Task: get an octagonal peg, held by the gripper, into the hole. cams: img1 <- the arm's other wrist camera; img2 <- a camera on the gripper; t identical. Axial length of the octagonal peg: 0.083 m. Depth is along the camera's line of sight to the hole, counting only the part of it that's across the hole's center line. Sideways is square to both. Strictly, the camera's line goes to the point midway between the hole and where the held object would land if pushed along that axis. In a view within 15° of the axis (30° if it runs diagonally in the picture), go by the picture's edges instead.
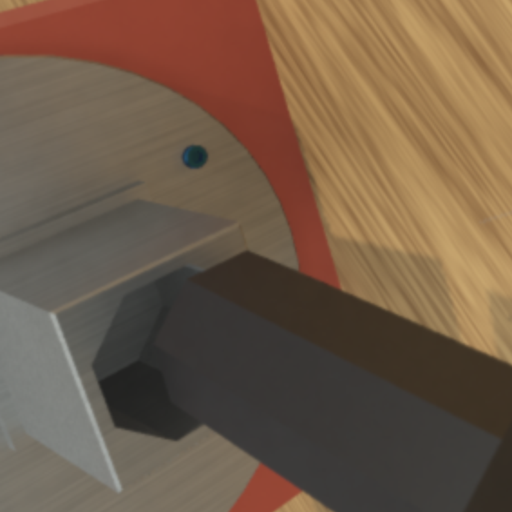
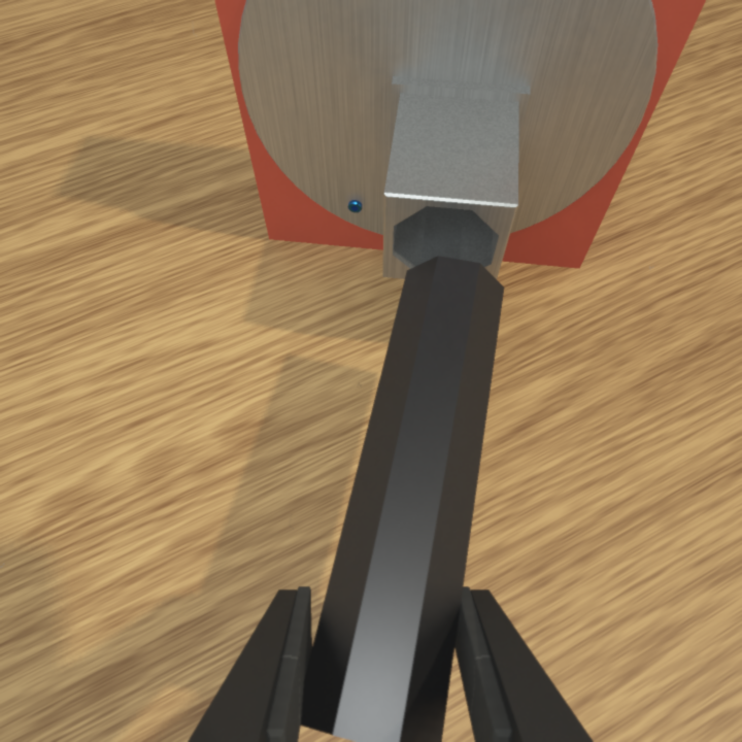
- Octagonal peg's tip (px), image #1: (236, 333)
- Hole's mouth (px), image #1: (183, 352)
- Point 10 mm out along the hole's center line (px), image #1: (221, 368)
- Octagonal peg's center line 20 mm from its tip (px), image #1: (324, 381)
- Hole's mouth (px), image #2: (443, 245)
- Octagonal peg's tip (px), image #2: (452, 291)
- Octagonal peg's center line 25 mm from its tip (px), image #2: (433, 392)
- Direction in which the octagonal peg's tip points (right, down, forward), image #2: [0.22, -0.84, 0.50]
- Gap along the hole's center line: 0.93 cm
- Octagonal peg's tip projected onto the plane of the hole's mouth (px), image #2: (455, 257)
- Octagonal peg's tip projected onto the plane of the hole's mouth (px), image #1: (200, 320)
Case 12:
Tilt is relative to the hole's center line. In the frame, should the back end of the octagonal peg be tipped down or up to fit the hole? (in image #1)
up
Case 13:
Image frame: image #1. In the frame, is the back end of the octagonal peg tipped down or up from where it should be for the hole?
down
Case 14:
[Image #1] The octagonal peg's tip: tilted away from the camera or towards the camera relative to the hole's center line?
Towards
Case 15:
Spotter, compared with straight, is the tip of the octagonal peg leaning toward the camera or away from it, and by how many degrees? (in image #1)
Toward the camera, 3°
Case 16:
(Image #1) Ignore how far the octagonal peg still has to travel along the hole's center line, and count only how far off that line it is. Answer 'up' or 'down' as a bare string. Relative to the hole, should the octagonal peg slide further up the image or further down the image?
down
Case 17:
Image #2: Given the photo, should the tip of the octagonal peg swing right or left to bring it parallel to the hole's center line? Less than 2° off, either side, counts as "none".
Left
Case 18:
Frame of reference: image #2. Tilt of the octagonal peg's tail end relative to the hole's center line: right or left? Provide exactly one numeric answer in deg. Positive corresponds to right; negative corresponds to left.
-5
